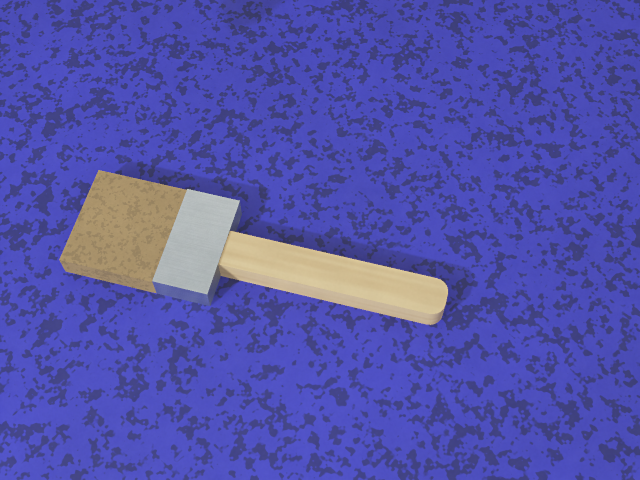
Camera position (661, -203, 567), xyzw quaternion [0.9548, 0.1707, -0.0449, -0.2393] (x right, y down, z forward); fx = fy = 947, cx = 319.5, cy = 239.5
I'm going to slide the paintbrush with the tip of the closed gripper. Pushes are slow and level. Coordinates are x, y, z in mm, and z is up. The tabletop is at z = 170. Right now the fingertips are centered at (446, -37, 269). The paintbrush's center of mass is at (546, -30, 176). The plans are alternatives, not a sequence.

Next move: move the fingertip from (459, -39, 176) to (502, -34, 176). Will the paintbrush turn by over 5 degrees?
No.

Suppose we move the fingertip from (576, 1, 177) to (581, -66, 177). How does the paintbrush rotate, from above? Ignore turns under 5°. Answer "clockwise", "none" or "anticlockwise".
clockwise

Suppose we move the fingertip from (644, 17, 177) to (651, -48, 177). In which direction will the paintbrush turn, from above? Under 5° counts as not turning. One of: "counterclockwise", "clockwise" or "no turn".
clockwise

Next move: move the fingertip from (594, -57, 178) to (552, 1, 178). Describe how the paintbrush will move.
It slides, and turns counterclockwise by about 40° (seen from above).

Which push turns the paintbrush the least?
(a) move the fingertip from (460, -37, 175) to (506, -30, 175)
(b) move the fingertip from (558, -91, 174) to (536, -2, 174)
(a)

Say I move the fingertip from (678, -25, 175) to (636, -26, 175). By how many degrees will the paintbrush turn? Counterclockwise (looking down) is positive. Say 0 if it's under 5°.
0

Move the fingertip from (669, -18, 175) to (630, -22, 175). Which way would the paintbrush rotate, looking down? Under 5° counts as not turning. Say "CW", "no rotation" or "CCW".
no rotation

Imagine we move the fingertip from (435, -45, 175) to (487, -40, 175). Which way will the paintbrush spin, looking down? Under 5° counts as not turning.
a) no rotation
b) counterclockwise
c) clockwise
a
